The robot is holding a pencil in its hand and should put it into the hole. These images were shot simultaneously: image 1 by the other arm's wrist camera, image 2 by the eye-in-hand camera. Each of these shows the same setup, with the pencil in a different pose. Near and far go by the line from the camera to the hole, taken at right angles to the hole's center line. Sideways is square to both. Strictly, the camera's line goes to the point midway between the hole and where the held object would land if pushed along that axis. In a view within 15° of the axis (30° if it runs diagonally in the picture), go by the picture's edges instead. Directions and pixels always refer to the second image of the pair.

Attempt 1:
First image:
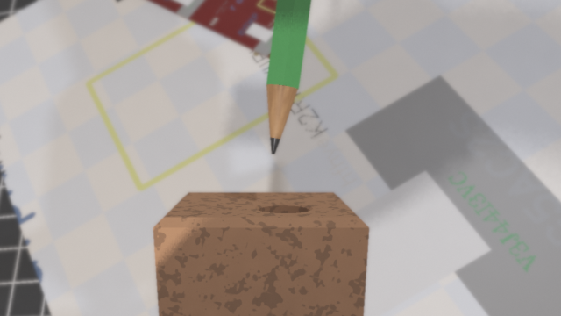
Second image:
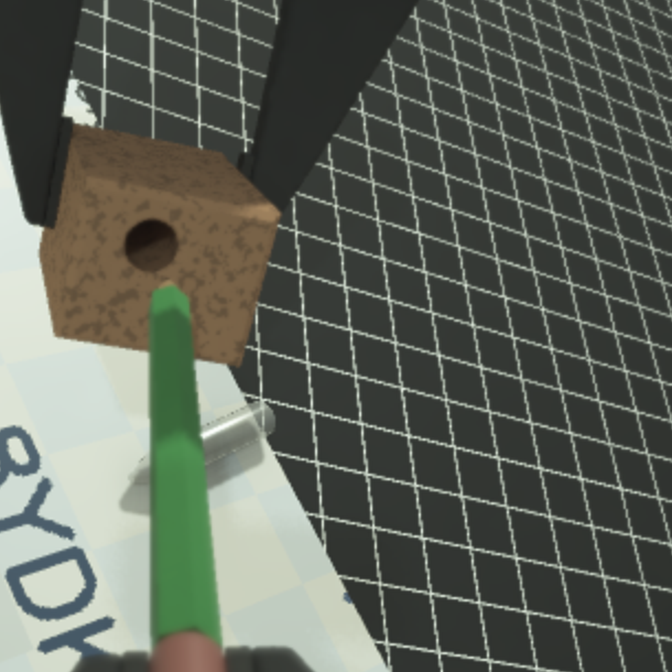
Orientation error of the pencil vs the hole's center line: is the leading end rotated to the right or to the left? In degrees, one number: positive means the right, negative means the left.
8
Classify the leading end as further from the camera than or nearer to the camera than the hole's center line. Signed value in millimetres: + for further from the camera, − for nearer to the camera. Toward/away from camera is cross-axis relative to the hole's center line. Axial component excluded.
3.7
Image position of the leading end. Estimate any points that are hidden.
[167, 280]

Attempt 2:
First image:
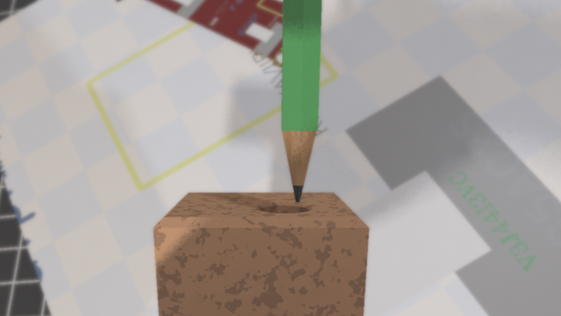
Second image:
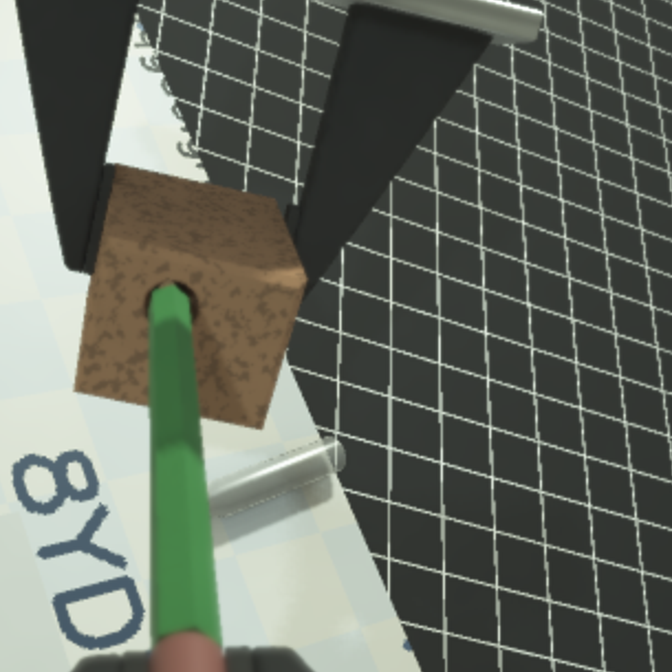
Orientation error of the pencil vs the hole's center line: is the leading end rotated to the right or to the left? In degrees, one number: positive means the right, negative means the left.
0
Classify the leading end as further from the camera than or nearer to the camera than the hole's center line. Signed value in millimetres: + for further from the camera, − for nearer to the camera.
-6.2
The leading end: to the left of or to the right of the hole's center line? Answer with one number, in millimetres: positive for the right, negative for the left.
-0.5
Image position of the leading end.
[167, 280]

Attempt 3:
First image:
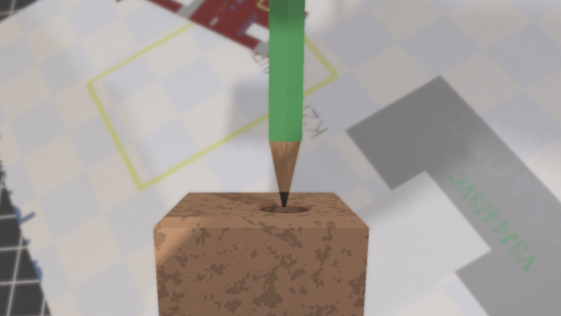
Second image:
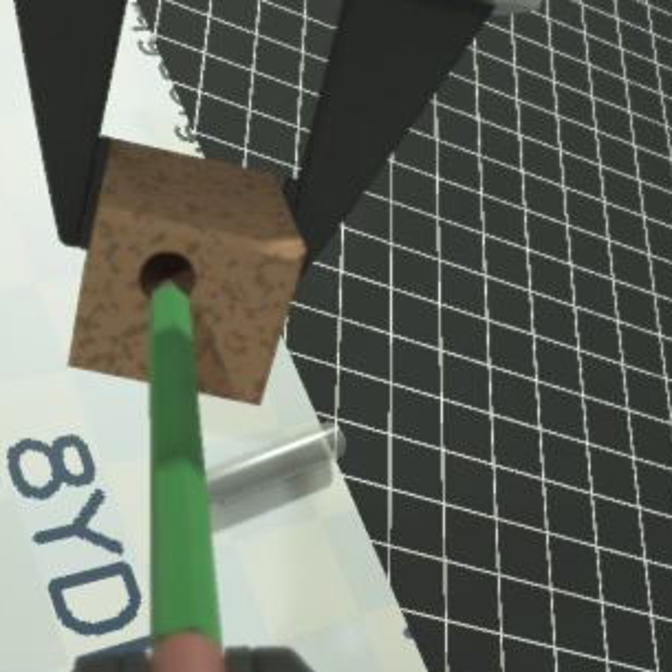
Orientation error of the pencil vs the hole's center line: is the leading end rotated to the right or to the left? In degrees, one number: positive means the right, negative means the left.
0
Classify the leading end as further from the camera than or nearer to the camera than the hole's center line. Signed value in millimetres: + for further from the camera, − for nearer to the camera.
0.0
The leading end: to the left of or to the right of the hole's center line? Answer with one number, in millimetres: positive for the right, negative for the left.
0.0
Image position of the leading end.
[167, 280]

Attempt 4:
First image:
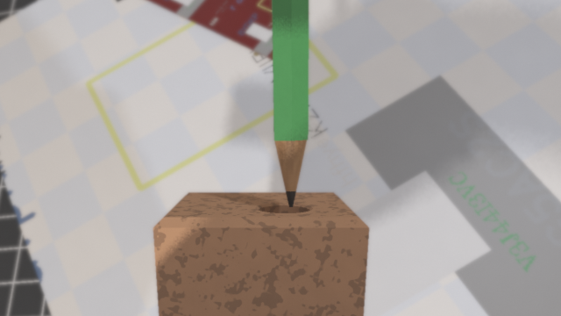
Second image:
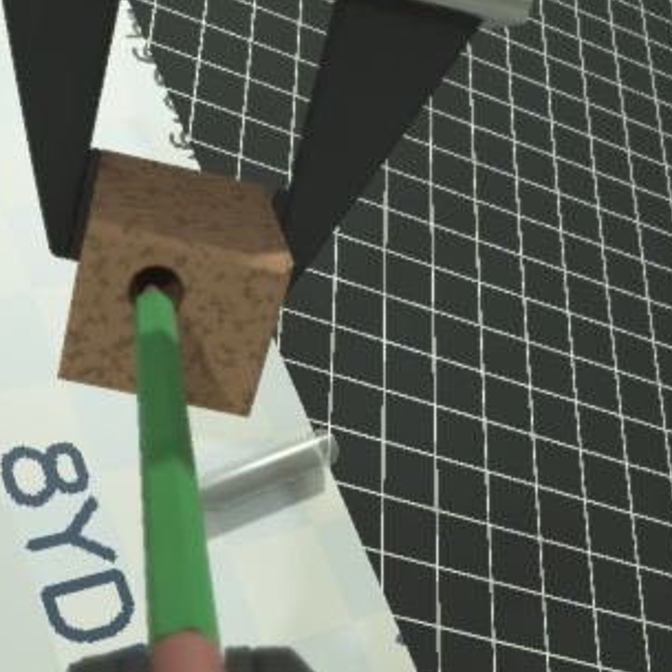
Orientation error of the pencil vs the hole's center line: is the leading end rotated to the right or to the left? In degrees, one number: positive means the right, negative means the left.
-1
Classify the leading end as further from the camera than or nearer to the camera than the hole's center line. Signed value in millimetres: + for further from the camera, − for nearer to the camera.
-1.6
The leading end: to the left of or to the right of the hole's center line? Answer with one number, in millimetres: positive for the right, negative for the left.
-0.9
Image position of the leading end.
[150, 285]

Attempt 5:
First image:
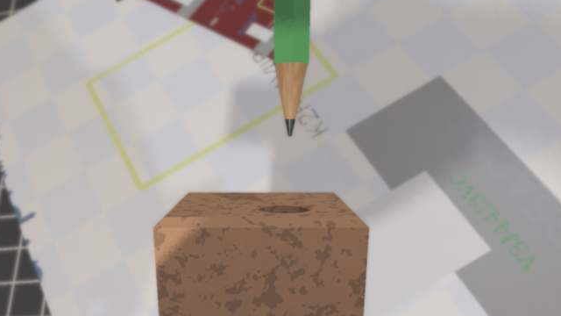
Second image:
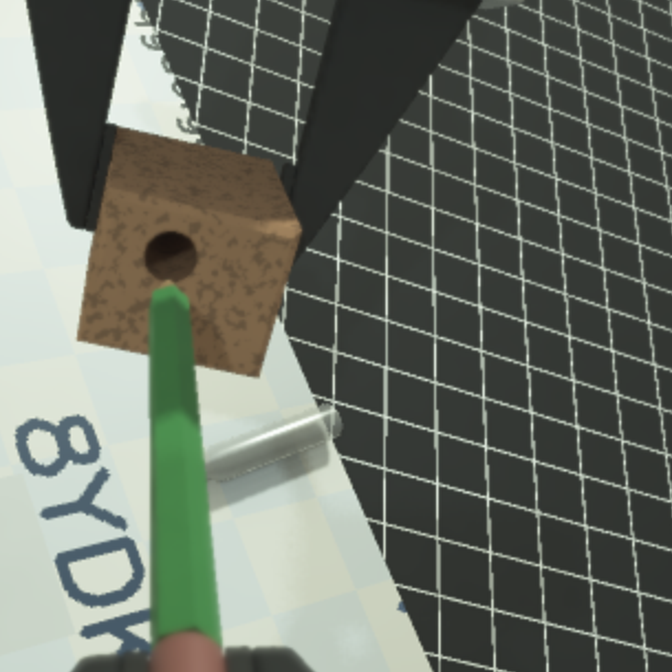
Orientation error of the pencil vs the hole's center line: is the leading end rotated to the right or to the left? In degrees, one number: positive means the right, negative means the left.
0
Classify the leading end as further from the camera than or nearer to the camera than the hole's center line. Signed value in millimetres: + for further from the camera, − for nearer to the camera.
-0.2
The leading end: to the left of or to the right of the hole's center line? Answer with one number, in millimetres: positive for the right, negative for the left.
-0.9
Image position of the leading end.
[167, 280]
